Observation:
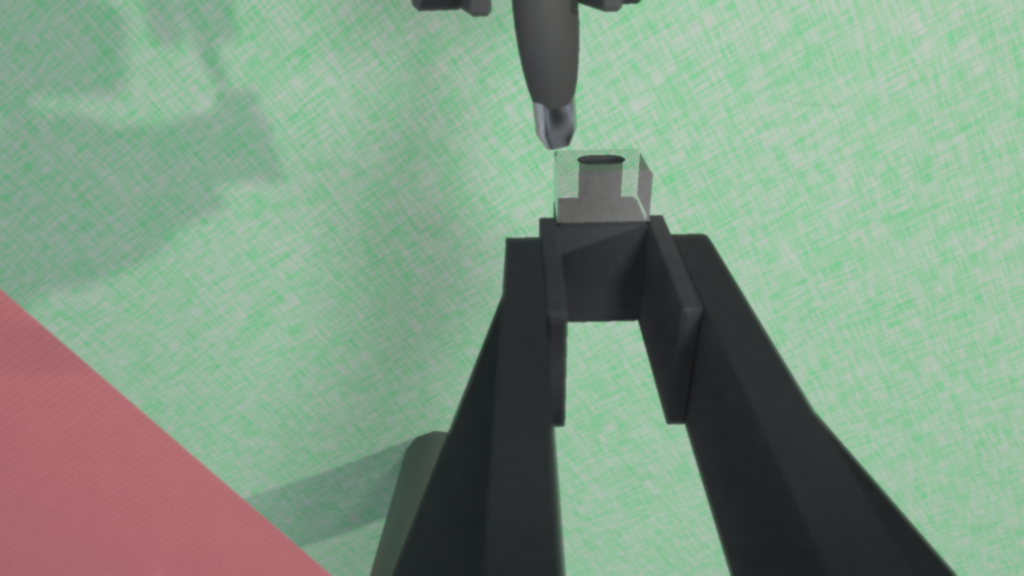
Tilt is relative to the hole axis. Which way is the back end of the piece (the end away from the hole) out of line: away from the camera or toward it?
Toward it
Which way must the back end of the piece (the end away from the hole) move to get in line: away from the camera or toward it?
Away from the camera
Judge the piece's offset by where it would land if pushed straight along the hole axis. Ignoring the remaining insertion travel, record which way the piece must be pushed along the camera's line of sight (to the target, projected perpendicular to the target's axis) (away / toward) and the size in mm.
Toward, 1 mm
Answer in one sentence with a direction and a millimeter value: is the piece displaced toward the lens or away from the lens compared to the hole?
It is displaced 1 mm away from the lens.
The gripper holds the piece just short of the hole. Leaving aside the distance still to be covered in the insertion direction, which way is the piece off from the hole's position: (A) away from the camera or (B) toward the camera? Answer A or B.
A
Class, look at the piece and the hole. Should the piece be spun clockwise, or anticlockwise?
clockwise
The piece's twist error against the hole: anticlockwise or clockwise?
The twist error is anticlockwise.
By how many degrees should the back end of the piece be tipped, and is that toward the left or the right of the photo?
5°, toward the right.
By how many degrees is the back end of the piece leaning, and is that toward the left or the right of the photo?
5°, toward the left.
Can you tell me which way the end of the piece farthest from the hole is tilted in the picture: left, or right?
Left
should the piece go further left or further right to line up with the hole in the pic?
further right
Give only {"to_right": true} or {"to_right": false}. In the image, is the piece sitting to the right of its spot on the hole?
{"to_right": false}
